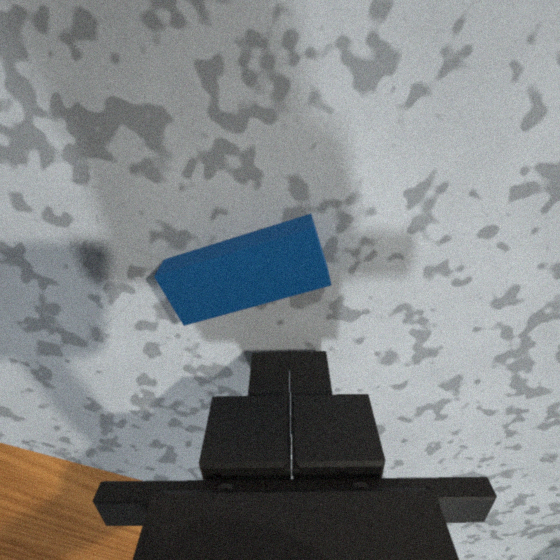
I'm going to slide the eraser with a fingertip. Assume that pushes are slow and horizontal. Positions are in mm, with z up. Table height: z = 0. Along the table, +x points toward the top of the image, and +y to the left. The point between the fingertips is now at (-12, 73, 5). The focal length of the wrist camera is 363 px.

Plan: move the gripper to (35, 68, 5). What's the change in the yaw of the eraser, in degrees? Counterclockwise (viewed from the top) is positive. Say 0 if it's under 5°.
35
